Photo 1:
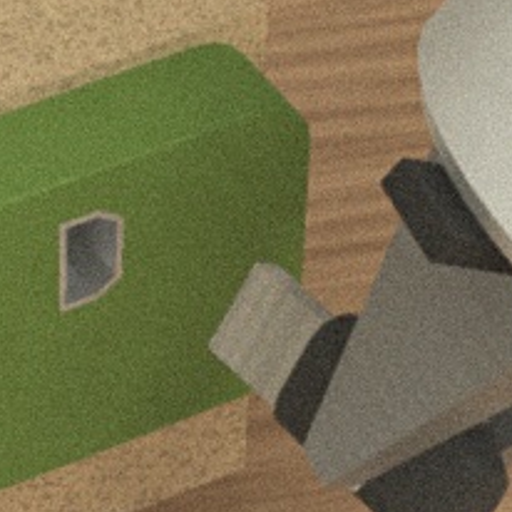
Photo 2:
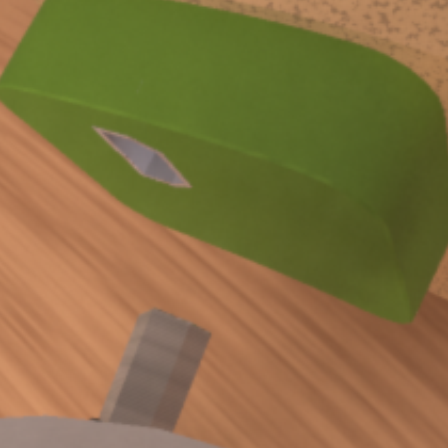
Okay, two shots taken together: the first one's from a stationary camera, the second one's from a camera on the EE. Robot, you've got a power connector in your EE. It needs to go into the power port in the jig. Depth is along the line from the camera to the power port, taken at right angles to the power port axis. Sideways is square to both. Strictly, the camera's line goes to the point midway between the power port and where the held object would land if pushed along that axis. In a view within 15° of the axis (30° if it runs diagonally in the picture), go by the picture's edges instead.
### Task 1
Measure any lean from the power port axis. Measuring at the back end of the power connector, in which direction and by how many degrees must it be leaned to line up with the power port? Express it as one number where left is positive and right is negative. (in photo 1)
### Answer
+5°

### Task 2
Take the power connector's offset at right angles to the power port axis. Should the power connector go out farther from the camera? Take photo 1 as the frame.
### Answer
No

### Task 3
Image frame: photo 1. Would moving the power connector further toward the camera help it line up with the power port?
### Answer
Yes

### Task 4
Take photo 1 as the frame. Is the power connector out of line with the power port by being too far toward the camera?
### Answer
No

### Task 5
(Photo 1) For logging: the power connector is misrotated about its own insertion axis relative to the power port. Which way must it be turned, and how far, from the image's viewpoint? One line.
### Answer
counterclockwise 33 degrees

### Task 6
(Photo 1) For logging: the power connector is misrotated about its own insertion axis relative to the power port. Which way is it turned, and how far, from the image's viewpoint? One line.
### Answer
clockwise 33 degrees

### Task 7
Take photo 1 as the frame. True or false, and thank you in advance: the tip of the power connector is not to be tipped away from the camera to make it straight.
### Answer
False

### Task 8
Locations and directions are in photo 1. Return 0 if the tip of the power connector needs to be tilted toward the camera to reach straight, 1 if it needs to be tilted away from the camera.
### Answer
1

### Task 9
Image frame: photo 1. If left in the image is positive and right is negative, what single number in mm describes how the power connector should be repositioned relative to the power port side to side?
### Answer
+14 mm

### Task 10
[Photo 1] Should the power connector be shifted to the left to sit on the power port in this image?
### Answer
Yes

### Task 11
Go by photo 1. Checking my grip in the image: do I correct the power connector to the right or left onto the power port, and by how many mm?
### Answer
Left, 14 mm
